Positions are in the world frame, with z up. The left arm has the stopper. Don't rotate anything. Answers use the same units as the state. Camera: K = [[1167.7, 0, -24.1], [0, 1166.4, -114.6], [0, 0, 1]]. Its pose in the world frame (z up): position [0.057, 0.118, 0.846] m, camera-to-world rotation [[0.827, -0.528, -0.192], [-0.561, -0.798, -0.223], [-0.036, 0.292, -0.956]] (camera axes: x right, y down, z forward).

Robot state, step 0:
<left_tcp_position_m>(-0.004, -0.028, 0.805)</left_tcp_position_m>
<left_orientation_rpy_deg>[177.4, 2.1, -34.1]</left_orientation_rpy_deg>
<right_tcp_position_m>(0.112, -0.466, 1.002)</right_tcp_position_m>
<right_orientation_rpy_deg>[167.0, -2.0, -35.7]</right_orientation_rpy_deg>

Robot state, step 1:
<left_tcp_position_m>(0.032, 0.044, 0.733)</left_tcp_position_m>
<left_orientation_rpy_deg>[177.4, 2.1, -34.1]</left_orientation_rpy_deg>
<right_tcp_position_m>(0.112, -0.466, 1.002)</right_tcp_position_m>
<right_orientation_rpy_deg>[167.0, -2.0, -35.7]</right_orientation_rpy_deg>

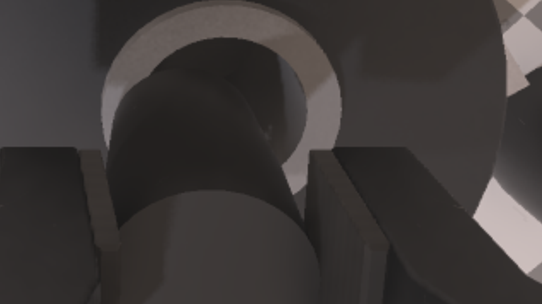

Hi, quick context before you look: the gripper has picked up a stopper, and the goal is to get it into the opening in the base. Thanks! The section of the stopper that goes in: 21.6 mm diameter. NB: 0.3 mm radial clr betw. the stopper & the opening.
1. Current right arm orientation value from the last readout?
[167.0, -2.0, -35.7]
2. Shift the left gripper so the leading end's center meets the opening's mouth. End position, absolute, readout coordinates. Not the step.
(0.037, 0.042, 0.731)
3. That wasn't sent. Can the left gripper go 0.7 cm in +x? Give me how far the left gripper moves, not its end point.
(0.007, 0.000, 0.000)
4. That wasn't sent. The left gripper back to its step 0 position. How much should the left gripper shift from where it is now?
(-0.036, -0.072, 0.072)
